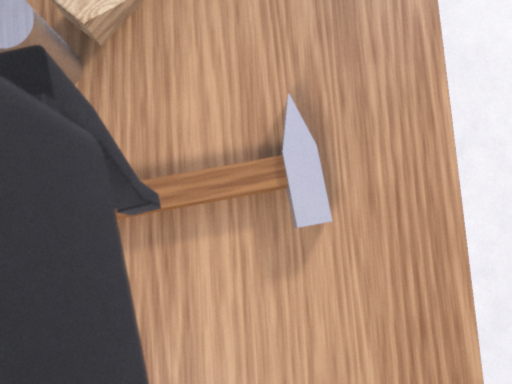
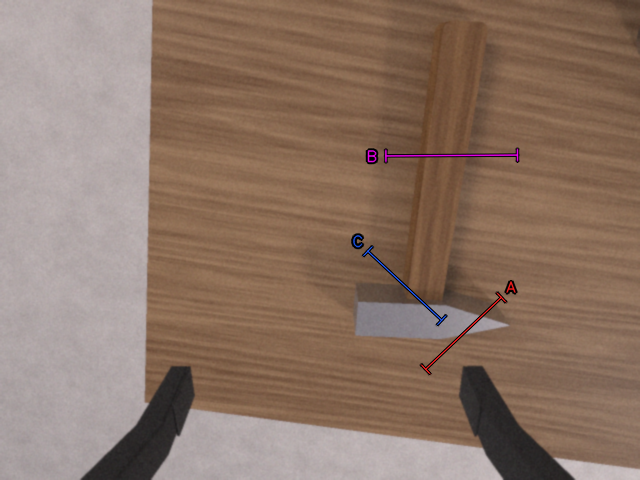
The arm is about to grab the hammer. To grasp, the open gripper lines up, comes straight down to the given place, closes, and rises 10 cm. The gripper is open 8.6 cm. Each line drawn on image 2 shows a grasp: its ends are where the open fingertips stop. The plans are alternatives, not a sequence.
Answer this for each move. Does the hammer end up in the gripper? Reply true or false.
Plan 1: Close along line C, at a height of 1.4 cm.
false
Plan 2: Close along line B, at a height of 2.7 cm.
false
